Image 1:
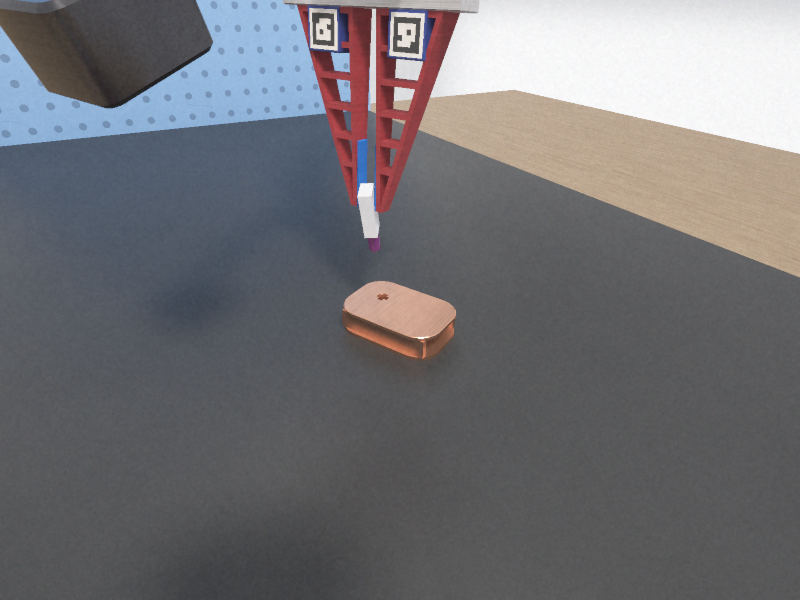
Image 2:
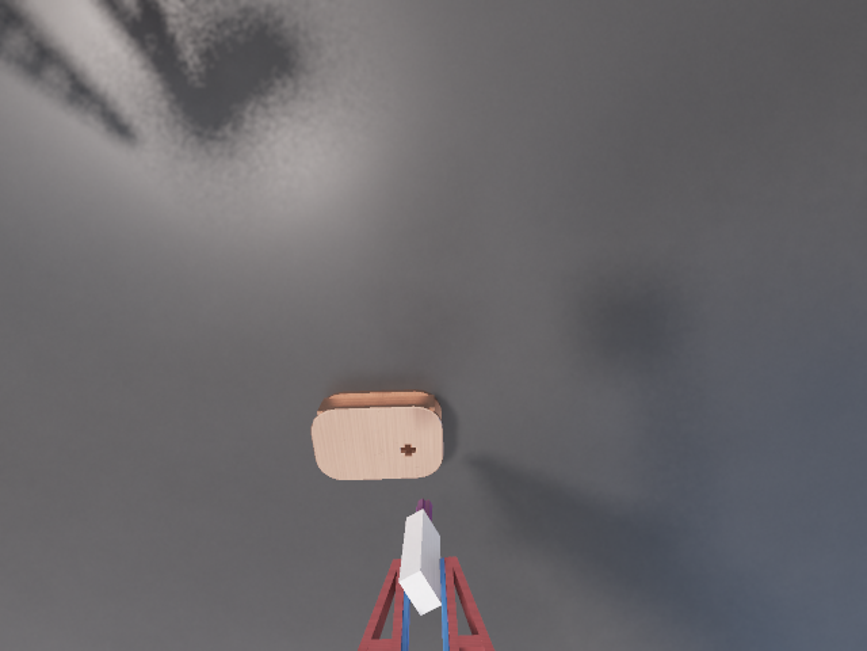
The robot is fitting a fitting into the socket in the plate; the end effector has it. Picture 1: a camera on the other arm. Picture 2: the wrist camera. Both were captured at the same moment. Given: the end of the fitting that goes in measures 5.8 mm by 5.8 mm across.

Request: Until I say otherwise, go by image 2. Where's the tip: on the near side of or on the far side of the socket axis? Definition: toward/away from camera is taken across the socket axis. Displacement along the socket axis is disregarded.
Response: Far side
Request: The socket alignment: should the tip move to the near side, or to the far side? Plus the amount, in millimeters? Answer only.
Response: 2.8 mm to the near side
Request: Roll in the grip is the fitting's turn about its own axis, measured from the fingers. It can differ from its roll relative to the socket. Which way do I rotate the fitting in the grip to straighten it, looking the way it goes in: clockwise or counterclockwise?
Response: clockwise
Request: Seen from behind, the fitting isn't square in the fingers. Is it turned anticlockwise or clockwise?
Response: anticlockwise
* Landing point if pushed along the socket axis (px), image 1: [375, 290]
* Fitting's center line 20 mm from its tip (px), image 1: [370, 218]
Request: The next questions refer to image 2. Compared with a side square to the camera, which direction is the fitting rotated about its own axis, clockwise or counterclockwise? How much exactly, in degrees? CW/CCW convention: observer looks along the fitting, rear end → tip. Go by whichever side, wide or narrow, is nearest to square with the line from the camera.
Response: Can't tell exactly from this view: somewhere between 16.0° counterclockwise and 46.0° counterclockwise. A closer look or another angle would help.
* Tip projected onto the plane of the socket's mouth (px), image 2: [424, 456]
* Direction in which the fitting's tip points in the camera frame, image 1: [0.09, 0.71, 0.70]
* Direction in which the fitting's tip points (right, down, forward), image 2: [0.00, -0.11, 0.99]
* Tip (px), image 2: [424, 503]
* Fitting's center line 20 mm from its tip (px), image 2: [422, 544]
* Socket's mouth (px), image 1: [382, 296]
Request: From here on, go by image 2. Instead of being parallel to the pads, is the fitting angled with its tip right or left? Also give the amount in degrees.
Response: 1.3° right
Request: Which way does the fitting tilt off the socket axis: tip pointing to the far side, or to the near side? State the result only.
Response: Far side
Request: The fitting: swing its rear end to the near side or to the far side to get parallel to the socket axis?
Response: Far side
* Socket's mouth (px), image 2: [408, 450]
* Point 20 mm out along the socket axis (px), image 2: [405, 487]
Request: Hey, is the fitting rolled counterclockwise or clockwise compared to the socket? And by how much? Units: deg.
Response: Hard to tell from this view: somewhere between 22.0° counterclockwise and 52.0° counterclockwise. A closer look or another angle would help.
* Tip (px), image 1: [375, 249]
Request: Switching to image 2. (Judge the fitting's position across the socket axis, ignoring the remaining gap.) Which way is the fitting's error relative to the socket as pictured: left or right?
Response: Right
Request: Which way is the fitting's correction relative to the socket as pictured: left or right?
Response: Left
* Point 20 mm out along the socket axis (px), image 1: [382, 264]
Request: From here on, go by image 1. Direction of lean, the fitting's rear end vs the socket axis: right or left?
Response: Left
